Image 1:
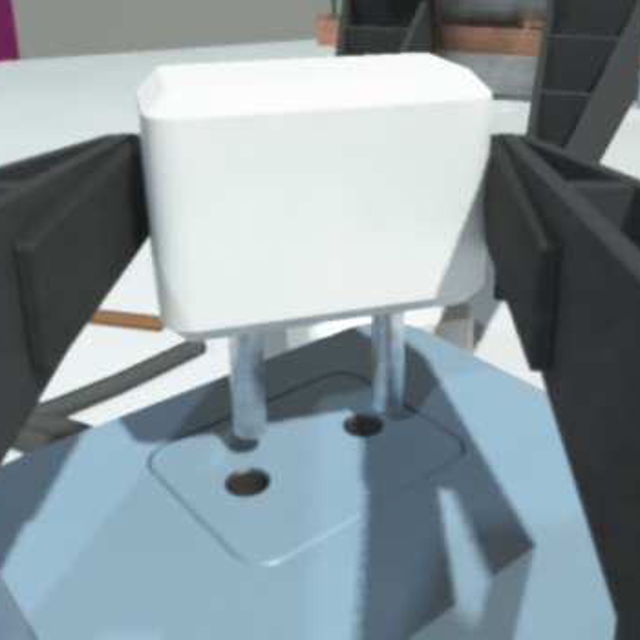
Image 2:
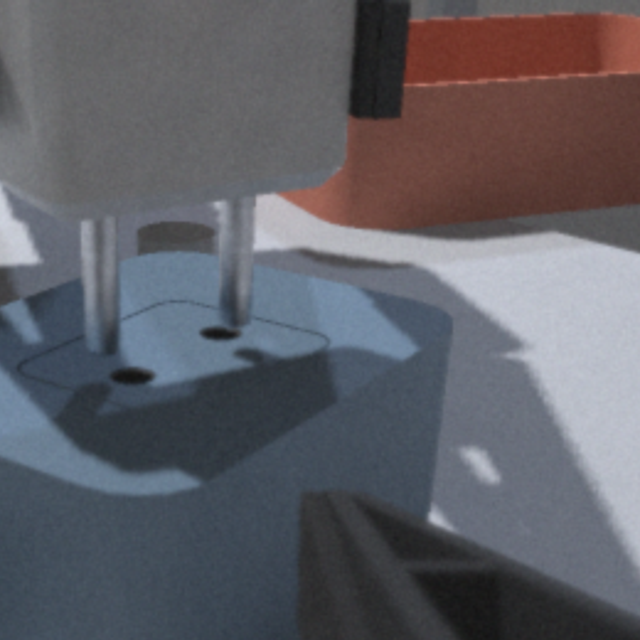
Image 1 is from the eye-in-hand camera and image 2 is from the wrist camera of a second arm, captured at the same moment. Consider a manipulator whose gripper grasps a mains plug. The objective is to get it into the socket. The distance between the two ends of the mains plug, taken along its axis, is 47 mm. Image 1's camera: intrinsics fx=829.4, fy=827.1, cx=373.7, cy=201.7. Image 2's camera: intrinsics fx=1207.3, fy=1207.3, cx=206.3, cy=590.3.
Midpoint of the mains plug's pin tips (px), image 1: [320, 419]
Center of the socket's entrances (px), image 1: [308, 452]
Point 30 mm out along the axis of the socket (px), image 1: [302, 242]
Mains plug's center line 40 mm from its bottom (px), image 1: [313, 130]
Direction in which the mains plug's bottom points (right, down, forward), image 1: [0.00, 0.95, 0.32]
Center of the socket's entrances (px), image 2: [178, 353]
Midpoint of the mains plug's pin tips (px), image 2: [171, 337]
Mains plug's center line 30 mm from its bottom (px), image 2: [170, 82]
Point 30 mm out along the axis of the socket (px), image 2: [178, 108]
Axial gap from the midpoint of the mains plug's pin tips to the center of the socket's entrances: 3.3 mm
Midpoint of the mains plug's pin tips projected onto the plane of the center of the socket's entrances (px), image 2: [171, 362]
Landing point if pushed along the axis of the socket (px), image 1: [321, 440]
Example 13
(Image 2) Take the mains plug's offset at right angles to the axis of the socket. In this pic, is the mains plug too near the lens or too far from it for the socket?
Too near
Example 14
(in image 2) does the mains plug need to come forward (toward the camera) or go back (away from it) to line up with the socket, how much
back, 2.9 mm
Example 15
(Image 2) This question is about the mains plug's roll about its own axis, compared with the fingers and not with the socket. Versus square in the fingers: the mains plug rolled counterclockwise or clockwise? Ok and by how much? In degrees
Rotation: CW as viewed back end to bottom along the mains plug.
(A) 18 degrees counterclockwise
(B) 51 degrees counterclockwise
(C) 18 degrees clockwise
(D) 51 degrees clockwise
A
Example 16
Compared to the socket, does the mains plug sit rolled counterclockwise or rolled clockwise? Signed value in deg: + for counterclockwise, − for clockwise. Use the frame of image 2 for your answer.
-23
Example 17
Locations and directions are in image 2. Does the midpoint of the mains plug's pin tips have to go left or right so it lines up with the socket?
Right
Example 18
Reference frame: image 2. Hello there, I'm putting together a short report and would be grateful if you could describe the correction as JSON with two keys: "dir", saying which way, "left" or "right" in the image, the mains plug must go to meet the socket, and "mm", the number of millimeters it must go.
{"dir": "right", "mm": 0.9}
